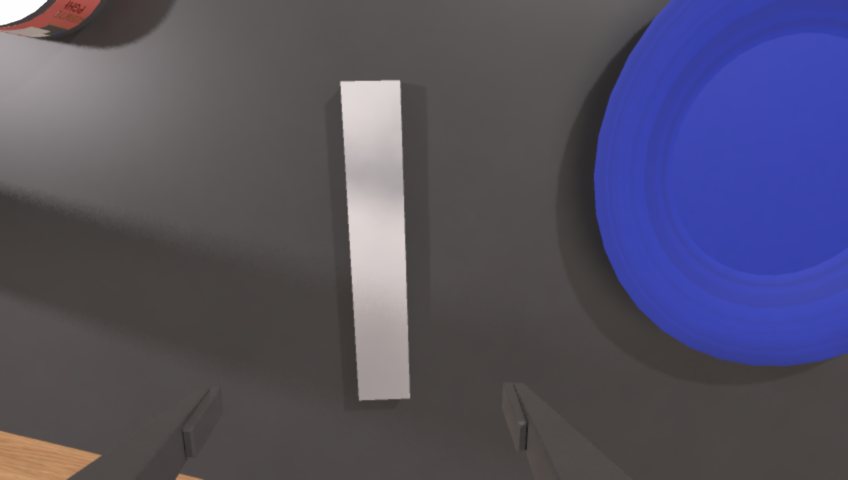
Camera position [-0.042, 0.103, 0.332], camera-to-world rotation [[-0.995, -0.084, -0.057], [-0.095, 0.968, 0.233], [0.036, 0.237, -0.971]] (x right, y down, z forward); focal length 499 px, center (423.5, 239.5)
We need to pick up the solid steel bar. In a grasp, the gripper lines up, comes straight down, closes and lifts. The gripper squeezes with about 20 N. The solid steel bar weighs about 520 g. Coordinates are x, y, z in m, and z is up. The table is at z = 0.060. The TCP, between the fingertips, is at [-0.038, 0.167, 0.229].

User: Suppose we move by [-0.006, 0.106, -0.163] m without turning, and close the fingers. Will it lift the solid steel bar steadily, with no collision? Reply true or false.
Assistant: false

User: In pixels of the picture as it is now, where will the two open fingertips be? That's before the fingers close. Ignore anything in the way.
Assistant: [329, 410] and [437, 408]

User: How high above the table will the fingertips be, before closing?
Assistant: 0.006 m

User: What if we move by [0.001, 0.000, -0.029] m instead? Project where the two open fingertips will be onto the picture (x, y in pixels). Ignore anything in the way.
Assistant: [257, 343] and [481, 340]

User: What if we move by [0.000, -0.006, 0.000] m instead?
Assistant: [222, 375] and [505, 370]

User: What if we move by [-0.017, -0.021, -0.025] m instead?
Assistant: [320, 281] and [556, 279]

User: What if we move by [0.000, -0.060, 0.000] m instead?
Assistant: [223, 129] and [541, 129]

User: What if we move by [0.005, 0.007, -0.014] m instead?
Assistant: [223, 394] and [471, 390]

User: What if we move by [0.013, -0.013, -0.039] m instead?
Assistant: [225, 284] and [441, 282]

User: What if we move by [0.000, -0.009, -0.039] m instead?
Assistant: [269, 302] and [481, 300]
